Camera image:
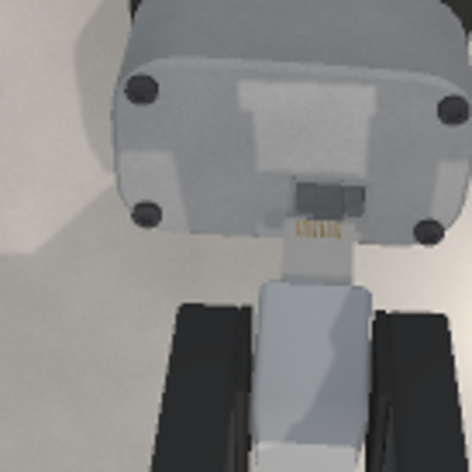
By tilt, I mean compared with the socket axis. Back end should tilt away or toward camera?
toward
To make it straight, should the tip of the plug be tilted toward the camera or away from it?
The tip should be tilted 9° away from the camera.
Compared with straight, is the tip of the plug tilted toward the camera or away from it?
The tip is tilted 9° toward the camera.
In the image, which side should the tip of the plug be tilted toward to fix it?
Left
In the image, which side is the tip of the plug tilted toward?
Right
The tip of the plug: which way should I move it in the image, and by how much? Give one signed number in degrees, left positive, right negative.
2°
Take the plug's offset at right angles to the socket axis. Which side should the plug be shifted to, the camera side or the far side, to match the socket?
The camera side, 3 mm.
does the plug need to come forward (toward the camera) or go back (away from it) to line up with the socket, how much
forward, 3 mm
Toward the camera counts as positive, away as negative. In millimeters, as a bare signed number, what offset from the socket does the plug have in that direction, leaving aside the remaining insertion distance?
-3
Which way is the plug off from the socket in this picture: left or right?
left
